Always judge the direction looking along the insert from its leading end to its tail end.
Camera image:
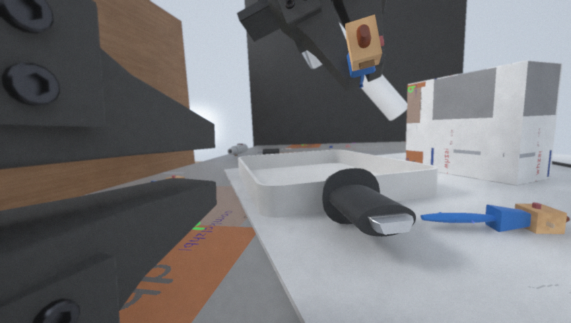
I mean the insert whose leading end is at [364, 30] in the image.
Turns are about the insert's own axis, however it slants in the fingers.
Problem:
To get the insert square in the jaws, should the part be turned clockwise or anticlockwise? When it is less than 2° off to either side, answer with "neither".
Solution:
anticlockwise
